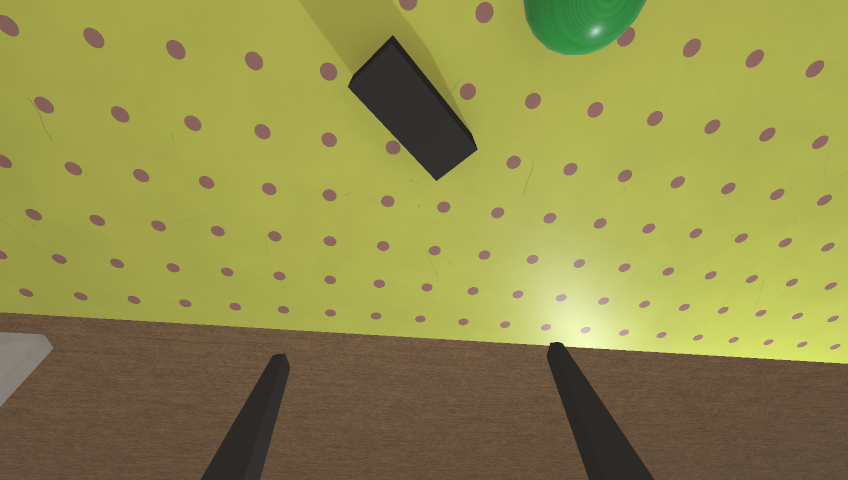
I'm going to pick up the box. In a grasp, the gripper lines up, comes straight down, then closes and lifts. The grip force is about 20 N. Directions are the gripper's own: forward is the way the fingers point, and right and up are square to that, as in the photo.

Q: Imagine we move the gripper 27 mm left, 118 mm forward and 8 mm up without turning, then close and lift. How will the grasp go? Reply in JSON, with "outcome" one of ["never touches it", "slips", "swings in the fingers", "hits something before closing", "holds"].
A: {"outcome": "hits something before closing"}

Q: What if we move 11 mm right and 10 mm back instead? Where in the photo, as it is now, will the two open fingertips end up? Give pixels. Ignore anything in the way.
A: (317, 387) and (595, 375)

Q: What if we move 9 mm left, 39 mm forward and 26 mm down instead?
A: (303, 320) and (488, 312)

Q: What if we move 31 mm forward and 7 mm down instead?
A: (312, 300) and (520, 292)

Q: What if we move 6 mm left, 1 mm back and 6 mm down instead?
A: (273, 376) and (528, 365)
